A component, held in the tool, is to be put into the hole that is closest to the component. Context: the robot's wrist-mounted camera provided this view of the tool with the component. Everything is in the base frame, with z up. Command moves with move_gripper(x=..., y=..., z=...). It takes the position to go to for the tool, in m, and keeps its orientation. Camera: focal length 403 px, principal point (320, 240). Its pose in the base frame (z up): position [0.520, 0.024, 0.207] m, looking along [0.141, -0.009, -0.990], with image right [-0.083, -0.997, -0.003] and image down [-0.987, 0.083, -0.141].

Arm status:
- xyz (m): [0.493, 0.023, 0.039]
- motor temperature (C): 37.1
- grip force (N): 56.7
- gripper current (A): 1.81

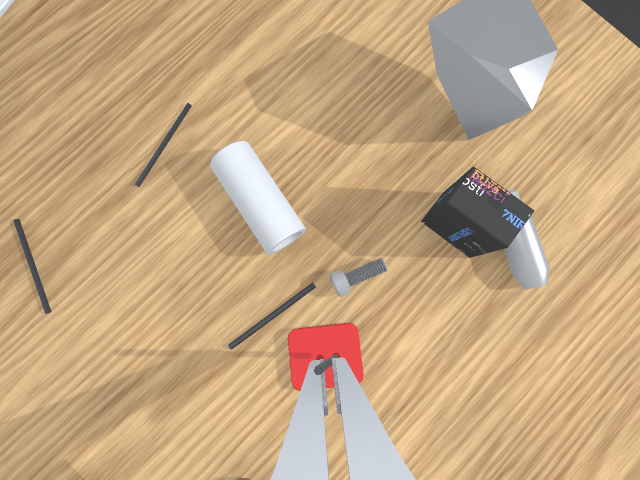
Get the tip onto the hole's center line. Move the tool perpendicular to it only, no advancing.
move_gripper(x=0.492, y=0.022, z=0.039)
